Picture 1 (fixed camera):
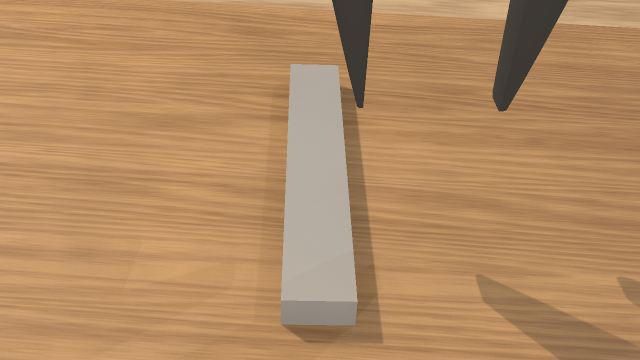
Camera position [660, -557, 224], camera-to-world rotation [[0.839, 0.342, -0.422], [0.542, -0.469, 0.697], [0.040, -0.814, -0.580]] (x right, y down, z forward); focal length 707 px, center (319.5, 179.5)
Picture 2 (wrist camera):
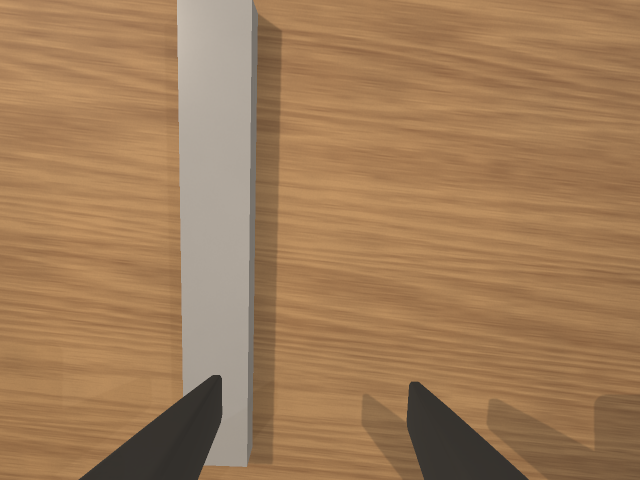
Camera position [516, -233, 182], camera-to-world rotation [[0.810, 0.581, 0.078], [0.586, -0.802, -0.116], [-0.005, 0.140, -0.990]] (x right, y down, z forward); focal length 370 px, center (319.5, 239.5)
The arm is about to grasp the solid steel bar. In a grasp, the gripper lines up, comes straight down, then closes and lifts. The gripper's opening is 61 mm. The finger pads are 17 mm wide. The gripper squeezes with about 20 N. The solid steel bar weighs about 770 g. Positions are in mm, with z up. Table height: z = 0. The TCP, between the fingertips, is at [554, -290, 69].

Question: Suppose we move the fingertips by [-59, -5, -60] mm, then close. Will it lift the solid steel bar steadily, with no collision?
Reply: Yes.
